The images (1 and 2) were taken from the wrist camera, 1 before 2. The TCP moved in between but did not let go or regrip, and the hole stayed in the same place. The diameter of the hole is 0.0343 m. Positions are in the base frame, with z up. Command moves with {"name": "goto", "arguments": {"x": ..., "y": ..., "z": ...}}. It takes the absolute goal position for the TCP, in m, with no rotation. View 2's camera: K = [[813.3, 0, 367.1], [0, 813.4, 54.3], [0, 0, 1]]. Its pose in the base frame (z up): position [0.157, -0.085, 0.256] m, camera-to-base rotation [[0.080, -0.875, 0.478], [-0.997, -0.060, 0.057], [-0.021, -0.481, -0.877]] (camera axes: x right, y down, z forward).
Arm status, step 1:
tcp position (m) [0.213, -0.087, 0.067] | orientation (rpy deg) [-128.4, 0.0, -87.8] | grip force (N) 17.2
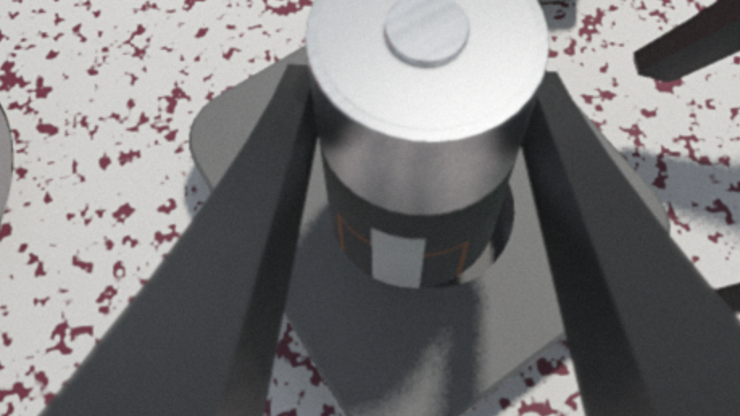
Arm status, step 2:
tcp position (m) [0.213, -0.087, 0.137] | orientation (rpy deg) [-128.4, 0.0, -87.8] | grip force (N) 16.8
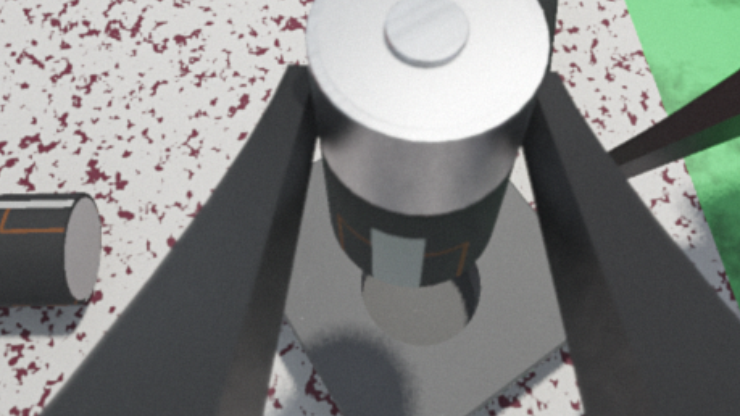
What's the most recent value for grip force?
16.8 N
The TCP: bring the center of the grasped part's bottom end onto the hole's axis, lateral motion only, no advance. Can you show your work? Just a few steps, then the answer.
Now at [0.213, -0.087, 0.137]
Move by [0.004, -0.004, 0.000]
x: 0.213 + 0.004 = 0.217
y: -0.087 - 0.004 = -0.091
z: 0.137 + 0.000 = 0.137
Answer: {"name": "goto", "arguments": {"x": 0.217, "y": -0.091, "z": 0.137}}
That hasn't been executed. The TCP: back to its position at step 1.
{"name": "goto", "arguments": {"x": 0.213, "y": -0.087, "z": 0.067}}
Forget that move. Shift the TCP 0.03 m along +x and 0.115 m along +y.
{"name": "goto", "arguments": {"x": 0.243, "y": 0.028, "z": 0.137}}
